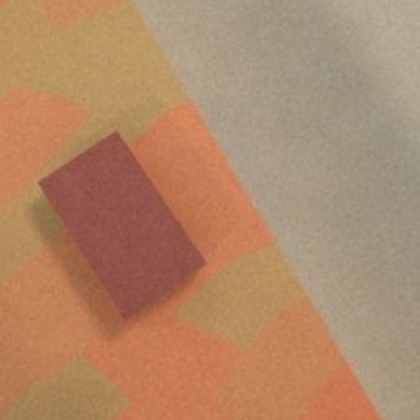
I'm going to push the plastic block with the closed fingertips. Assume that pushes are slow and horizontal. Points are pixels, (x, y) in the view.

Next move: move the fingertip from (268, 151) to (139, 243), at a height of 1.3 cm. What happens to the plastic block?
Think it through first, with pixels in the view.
In the view, it goes mostly left.
The center of mass is at (123, 224).
The push's line passes below the center of mass.
Pushing left, below the center of mass, turns it clockwise.
Answer: It slides, and turns clockwise by about 25° (seen from above).
